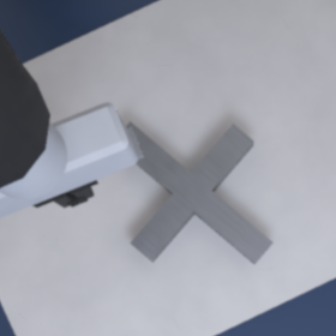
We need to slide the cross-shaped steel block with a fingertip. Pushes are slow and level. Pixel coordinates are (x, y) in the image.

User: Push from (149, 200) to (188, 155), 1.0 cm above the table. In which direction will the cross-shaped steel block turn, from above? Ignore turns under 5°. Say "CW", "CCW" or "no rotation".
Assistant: CW
